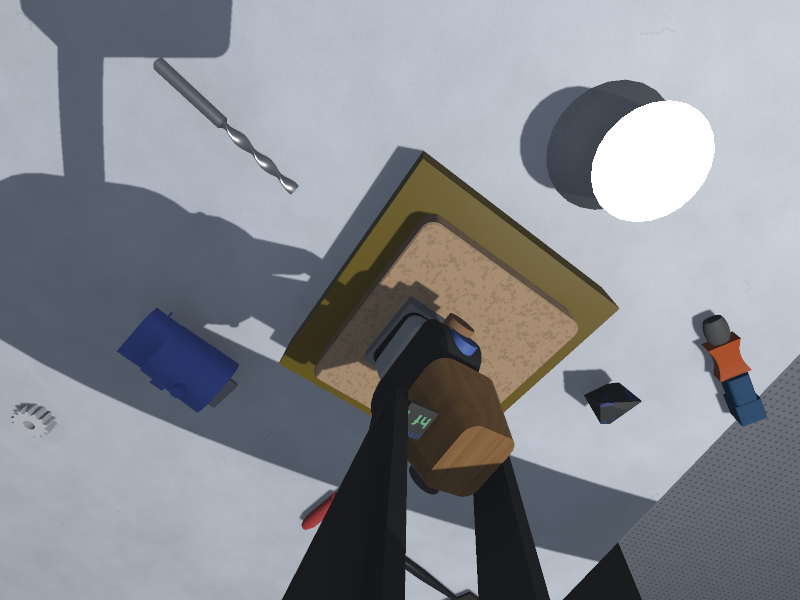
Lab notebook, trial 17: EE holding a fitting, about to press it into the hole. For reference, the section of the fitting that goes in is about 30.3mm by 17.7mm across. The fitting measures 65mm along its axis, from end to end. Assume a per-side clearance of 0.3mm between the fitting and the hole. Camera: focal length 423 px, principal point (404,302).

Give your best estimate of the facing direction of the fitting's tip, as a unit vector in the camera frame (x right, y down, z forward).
[-0.29, -0.44, 0.85]
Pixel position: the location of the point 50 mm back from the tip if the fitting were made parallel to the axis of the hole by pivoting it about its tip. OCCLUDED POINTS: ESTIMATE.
(400,432)
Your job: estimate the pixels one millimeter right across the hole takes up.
2.2
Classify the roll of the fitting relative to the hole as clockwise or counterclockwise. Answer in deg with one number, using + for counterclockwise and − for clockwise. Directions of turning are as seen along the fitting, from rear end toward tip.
-1.6
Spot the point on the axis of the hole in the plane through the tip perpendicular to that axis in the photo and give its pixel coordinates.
(407,353)
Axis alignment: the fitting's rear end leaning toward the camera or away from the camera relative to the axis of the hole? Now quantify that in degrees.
Toward, 1.5 deg
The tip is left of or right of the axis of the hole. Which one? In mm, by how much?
Left, 0.3 mm
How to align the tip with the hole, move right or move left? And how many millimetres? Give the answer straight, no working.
Right, 0.3 mm
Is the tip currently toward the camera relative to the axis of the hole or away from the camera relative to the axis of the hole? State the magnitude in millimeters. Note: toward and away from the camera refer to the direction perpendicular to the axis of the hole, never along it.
Toward, 3.2 mm
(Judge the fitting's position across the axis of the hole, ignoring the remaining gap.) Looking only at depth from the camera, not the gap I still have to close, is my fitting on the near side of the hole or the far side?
It's on the near side.
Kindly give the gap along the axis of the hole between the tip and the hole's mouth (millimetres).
5.6 mm
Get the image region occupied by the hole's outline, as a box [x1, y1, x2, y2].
[371, 310, 445, 378]
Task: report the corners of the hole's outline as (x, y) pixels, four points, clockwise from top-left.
(411,310), (445,332), (404,378), (371,358)
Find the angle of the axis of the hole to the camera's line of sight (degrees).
33.6 deg
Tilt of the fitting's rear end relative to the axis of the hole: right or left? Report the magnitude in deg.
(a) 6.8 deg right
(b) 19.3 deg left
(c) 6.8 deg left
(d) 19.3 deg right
d
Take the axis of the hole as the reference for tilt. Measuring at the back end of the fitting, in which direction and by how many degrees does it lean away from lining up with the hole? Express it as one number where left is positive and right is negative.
-19.3°
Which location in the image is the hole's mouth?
(407,346)
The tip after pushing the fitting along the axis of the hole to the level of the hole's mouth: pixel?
(407,339)
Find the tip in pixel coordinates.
(406,347)
